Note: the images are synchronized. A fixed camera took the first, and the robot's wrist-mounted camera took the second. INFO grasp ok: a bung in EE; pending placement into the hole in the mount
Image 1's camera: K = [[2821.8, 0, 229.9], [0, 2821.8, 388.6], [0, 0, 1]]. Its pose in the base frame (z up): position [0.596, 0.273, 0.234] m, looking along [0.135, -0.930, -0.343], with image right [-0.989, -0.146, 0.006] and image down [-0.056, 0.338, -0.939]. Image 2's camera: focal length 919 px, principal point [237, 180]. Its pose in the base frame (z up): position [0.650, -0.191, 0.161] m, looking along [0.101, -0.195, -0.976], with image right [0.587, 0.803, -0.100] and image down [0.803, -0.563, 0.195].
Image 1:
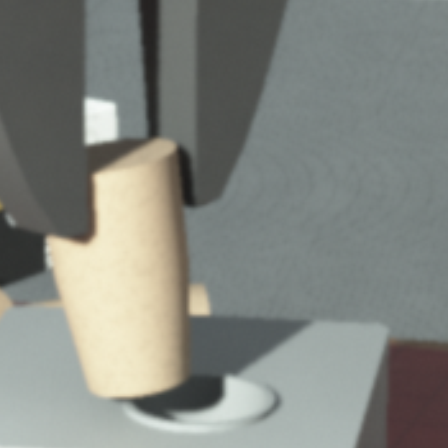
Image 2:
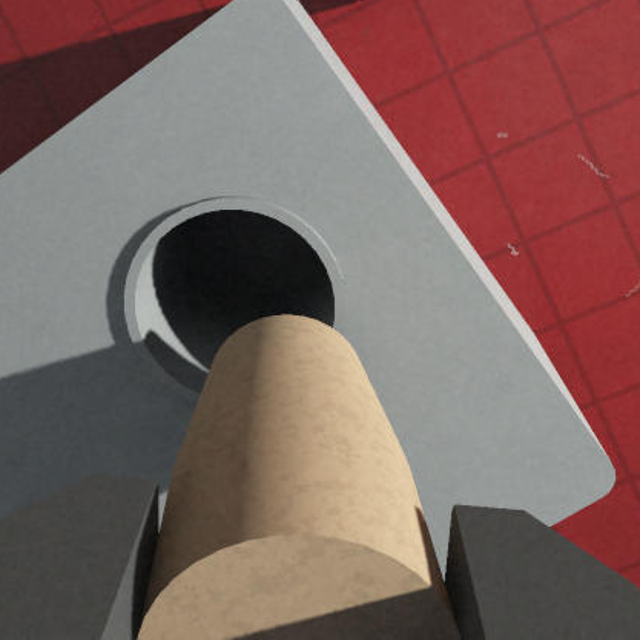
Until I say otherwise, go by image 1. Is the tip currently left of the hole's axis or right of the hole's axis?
Left

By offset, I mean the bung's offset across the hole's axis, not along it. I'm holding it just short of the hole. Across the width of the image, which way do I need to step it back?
To the right.

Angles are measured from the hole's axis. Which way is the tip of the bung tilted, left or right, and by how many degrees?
Right, 8 degrees

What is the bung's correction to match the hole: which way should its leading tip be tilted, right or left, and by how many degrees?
Left, 8 degrees

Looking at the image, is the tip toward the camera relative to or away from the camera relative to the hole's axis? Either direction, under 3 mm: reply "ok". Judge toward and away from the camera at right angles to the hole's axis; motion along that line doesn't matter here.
ok

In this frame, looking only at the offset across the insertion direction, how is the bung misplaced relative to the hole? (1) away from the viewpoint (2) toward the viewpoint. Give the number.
1

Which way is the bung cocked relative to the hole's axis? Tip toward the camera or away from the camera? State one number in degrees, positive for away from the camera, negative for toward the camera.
-3
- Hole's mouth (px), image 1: [198, 398]
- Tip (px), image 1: [139, 380]
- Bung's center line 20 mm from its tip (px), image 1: [123, 279]
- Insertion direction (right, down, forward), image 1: [-0.01, 0.94, 0.34]
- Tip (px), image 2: [286, 383]
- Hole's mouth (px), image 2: [233, 307]
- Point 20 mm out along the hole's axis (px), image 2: [214, 368]
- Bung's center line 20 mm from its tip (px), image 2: [290, 483]
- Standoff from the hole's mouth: 3.2 mm
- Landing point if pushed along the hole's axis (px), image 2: [287, 373]
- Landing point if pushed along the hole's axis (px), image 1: [139, 395]

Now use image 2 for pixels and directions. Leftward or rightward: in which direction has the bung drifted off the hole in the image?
Rightward

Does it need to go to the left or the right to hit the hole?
left
